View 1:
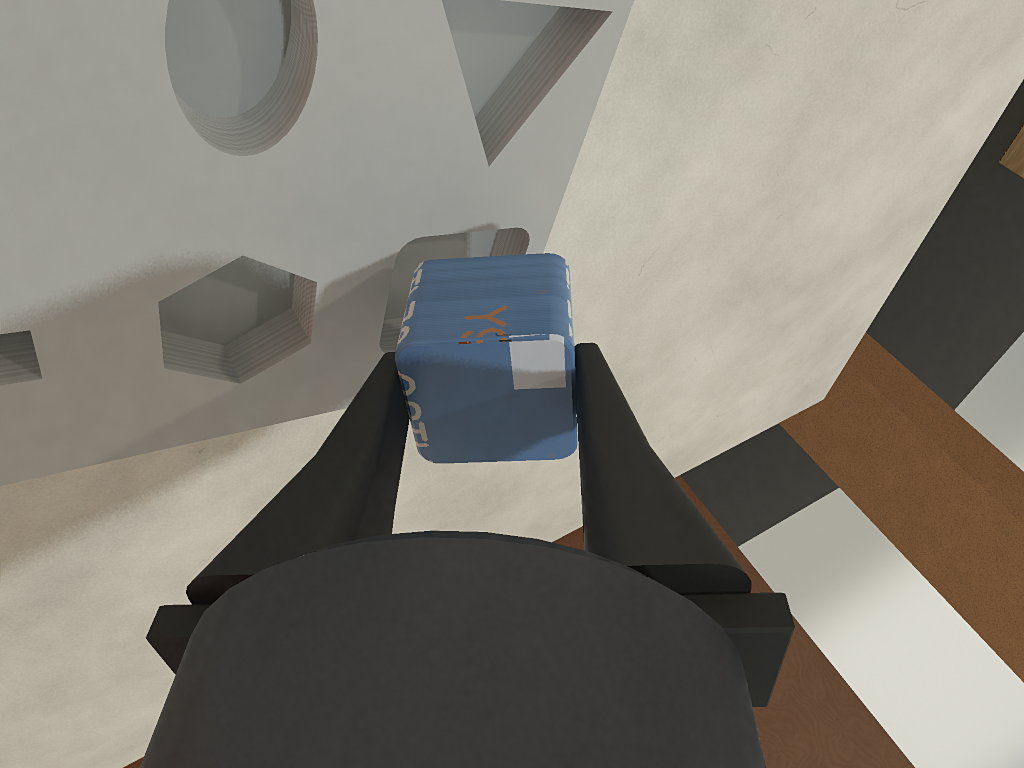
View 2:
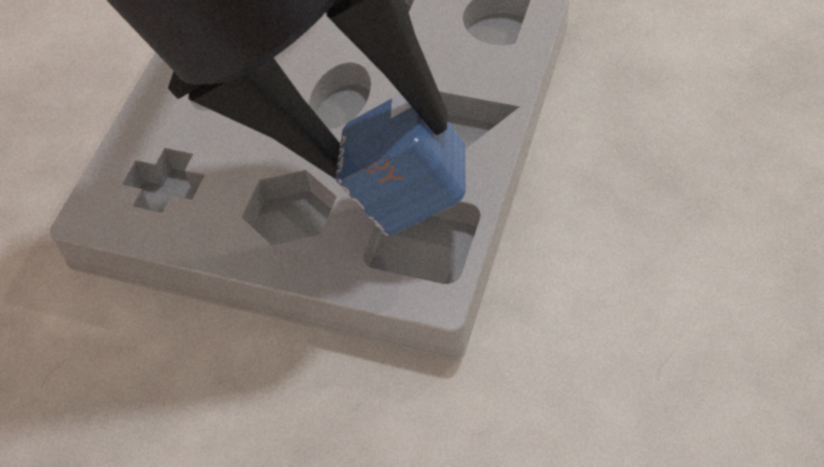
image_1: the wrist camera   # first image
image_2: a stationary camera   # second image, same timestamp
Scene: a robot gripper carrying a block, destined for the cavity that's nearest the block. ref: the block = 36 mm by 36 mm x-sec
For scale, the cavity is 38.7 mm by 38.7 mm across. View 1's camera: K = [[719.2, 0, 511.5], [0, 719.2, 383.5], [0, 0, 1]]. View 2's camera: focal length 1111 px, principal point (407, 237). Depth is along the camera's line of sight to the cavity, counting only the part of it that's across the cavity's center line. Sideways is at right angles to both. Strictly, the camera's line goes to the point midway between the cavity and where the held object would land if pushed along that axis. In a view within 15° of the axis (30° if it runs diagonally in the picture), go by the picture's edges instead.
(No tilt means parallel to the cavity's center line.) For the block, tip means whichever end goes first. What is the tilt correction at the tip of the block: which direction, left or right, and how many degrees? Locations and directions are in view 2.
Left, 30°
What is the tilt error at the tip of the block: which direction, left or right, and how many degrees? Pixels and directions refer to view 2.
Right, 30°
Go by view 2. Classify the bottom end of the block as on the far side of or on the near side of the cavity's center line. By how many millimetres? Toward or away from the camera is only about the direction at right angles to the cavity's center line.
7.2 mm to the far side
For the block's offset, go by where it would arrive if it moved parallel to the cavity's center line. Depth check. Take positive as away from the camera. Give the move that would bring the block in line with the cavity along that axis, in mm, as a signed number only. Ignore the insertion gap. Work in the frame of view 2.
-7.2
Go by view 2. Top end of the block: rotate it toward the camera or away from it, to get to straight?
Toward
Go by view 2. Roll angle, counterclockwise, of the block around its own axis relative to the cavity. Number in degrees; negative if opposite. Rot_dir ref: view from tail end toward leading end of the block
19
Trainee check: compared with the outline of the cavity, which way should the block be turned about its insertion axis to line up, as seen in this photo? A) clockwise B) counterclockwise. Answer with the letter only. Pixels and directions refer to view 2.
A
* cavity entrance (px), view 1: (454, 293)
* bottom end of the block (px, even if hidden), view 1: (496, 318)
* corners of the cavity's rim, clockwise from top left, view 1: (399, 239), (535, 225), (497, 335), (376, 358)
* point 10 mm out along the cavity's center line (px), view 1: (472, 317)
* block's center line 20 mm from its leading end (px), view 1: (493, 372)
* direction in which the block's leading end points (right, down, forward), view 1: [0.03, -0.67, 0.74]
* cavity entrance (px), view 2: (422, 235)
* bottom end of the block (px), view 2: (425, 189)
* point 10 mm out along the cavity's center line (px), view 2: (420, 219)
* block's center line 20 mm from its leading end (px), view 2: (395, 153)
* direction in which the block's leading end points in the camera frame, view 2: [0.56, 0.63, 0.54]
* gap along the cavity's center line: 19.1 mm
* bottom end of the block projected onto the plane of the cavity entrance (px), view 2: (428, 219)
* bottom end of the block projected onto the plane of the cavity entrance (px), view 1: (461, 269)
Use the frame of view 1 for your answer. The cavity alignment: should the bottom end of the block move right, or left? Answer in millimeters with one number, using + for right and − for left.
-4.9
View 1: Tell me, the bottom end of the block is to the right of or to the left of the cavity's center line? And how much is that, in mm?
4.9 mm right
